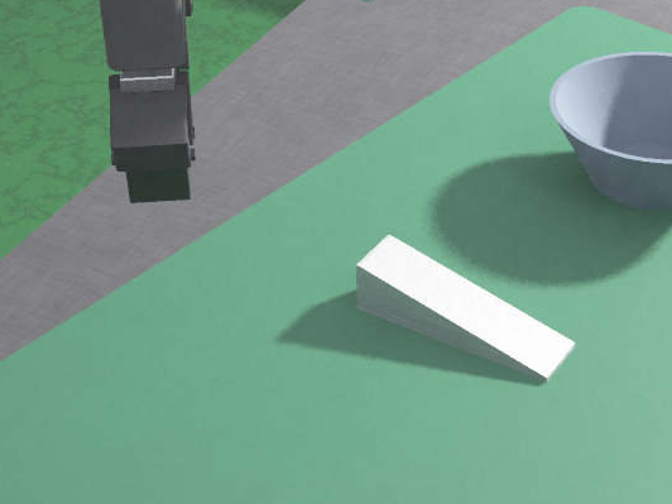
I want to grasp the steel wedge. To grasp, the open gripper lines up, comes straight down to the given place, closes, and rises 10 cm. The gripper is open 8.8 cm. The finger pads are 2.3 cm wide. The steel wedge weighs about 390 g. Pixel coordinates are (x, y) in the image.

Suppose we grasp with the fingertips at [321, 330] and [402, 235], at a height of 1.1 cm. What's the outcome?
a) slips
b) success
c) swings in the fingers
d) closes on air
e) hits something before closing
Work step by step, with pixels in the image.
Way in: clear.
The fingers overlap it by 1.6 cm from their tips.
Width at the pads: 3.0 cm
Once gripped, the pads press on it head-on.
Weight: about 390 g
Center of mass: [439, 303], 3.6 cm horizontally from the middle of where it's gripped
The pads can hold that.
Answer: b
